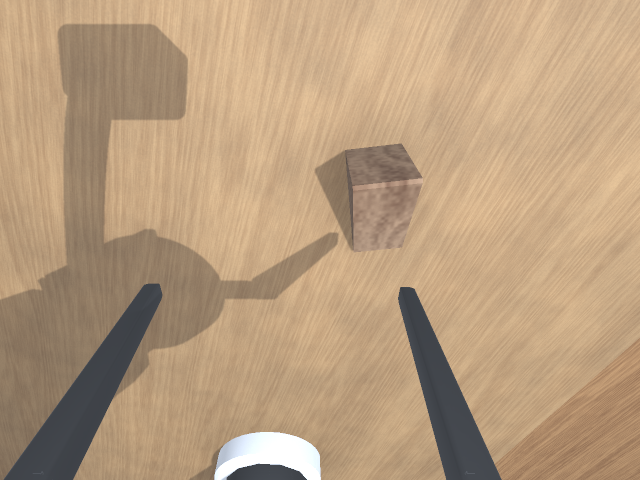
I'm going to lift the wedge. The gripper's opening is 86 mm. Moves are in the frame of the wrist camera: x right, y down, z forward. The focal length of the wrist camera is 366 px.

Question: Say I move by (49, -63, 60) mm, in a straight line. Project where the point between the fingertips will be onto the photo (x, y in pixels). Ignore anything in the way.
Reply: (385, 154)

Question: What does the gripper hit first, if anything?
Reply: The table
